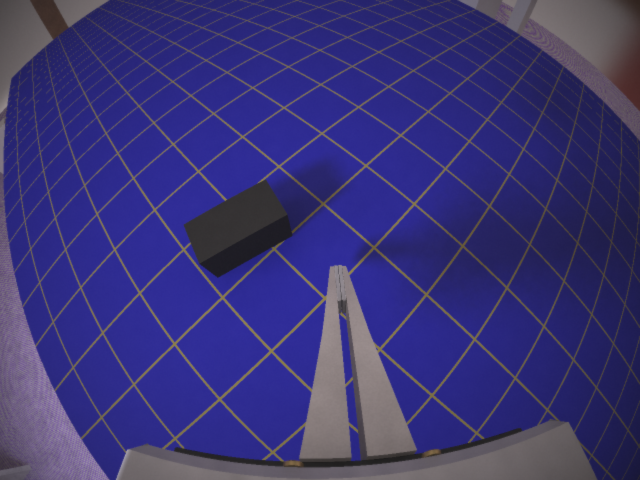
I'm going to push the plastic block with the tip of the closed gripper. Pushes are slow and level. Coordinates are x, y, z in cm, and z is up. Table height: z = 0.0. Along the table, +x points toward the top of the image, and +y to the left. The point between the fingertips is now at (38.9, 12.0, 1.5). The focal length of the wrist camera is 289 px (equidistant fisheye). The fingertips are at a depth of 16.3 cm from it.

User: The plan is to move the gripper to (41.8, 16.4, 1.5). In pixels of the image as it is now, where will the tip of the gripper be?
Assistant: (264, 224)

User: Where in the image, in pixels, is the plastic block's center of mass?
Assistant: (239, 230)

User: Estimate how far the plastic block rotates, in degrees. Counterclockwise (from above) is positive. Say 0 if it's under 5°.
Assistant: 20
